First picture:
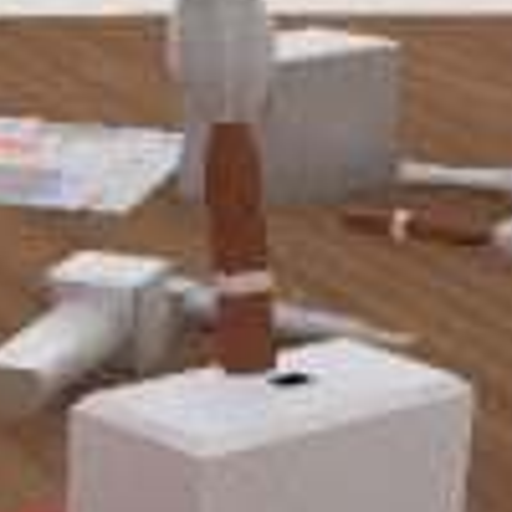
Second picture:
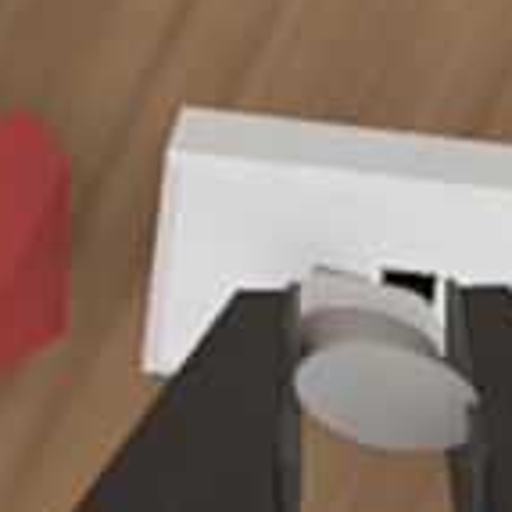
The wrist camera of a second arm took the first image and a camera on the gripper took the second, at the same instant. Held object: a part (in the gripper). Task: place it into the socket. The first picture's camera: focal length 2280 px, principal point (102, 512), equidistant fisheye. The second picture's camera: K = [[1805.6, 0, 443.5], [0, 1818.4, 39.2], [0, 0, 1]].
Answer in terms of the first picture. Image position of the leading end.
(249, 373)
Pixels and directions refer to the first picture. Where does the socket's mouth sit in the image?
(291, 380)
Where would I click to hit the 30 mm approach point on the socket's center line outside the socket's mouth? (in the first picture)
(305, 152)
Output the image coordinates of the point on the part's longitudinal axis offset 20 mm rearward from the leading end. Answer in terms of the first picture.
(236, 215)
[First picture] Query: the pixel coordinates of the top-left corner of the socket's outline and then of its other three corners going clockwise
(262, 379), (296, 372), (320, 380), (286, 388)
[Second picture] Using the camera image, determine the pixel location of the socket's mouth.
(408, 289)
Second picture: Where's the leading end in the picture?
(336, 289)
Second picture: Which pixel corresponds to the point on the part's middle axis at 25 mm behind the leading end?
(349, 314)
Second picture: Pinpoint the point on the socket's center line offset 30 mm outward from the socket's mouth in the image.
(425, 387)
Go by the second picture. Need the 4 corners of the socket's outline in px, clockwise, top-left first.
(382, 266), (439, 273), (433, 312), (376, 306)
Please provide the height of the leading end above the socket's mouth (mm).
2.3
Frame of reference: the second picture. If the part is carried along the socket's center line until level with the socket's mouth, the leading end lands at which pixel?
(336, 283)
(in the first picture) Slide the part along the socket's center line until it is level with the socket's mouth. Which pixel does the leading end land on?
(248, 390)
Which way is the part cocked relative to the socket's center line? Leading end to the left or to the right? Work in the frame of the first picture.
right
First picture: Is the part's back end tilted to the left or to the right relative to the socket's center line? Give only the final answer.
left
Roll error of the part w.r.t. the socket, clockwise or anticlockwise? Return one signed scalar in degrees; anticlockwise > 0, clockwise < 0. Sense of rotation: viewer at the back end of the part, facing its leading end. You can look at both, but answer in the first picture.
-7.7
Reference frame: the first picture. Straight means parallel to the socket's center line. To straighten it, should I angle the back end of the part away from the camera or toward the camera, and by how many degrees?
Toward the camera, 8.5 degrees
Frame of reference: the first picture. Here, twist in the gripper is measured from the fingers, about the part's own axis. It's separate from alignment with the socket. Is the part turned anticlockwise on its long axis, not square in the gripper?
no
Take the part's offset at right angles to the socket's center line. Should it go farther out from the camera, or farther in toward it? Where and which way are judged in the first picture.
Farther out from the camera, 5.6 mm.
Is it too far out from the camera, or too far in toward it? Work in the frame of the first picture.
Too far in toward the camera, 5.6 mm.
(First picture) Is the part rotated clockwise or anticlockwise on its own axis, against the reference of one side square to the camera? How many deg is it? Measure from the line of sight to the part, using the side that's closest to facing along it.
Unclear from this view: somewhere between 15.0° anticlockwise and 67.0° anticlockwise. I'd look again from closer, or from another side.
